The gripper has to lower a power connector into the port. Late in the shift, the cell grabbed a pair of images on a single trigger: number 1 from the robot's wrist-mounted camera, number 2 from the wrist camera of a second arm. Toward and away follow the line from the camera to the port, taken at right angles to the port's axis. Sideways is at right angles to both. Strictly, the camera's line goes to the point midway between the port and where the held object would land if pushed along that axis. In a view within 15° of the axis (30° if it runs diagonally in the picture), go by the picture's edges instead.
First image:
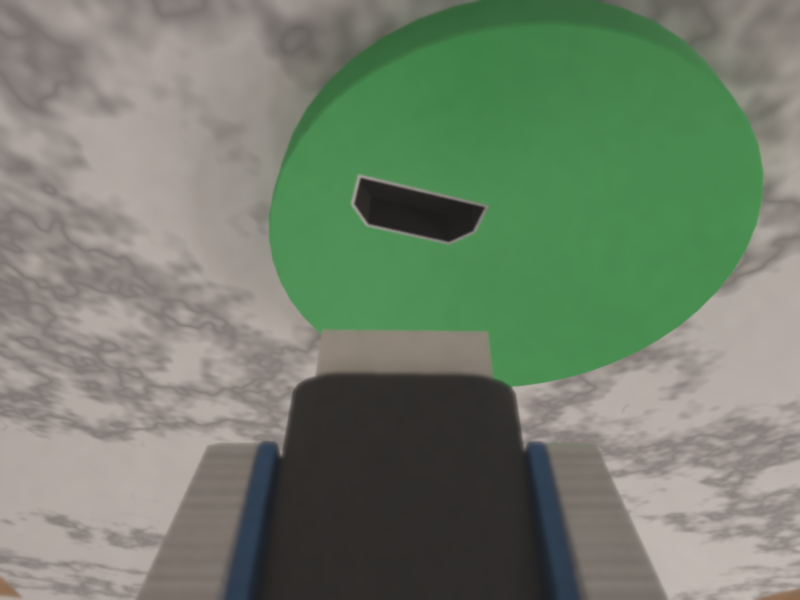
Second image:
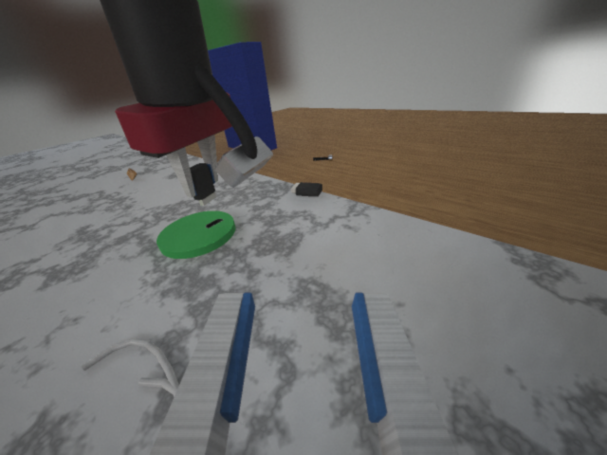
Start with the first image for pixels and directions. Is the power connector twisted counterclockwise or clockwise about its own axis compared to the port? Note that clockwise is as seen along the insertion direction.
counterclockwise
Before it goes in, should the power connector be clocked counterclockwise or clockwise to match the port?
clockwise
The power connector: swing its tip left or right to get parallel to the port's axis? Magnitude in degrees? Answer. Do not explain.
right, 1°
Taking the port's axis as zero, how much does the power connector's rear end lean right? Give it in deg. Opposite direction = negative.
+1
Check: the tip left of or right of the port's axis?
left
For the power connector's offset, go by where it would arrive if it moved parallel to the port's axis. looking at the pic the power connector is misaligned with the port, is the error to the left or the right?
to the left
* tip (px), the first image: [404, 349]
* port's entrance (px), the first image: [416, 213]
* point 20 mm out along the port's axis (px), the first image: [414, 293]
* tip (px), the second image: [207, 201]
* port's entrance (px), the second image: [213, 223]
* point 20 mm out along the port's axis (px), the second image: [209, 209]
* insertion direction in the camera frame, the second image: [0.10, 0.84, 0.54]
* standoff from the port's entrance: 32 mm
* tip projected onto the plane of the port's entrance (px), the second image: [214, 222]
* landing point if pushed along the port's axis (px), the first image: [409, 211]
